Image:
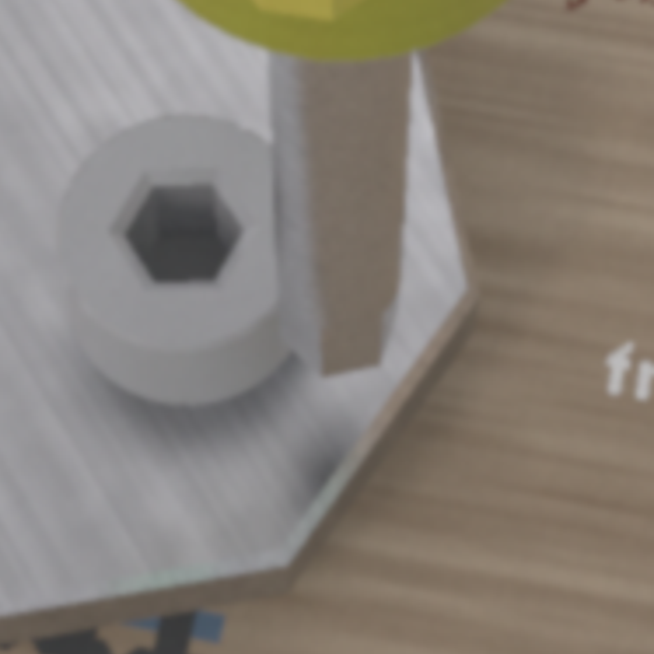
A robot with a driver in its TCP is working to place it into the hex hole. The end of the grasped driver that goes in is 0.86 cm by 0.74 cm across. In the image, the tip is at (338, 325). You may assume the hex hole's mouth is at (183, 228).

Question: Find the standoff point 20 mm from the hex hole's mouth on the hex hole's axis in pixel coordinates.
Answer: (170, 110)

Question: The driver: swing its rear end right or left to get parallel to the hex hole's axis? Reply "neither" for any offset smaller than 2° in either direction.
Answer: neither

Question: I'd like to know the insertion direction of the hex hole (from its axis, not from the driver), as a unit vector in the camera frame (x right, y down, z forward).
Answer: [0.00, 0.54, 0.84]

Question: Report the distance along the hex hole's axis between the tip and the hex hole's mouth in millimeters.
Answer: 4.3 mm

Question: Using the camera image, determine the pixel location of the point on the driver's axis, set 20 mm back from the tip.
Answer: (339, 211)

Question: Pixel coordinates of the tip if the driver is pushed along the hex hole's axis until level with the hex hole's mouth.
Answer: (338, 347)

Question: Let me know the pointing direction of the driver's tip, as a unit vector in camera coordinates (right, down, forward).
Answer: [0.00, 0.54, 0.84]

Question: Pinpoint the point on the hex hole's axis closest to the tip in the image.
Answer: (180, 204)

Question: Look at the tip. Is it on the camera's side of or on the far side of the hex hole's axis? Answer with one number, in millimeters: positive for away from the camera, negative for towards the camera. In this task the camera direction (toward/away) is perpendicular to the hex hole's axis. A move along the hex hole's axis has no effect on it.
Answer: -10.0

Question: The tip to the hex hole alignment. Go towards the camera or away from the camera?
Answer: Away

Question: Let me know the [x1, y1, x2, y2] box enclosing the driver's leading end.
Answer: [290, 280, 387, 372]

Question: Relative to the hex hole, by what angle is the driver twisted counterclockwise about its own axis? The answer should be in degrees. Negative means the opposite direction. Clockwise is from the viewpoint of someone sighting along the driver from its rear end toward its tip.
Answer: 10

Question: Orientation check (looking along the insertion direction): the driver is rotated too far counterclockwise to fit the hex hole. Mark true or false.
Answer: True

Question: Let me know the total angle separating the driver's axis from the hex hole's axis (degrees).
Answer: 0
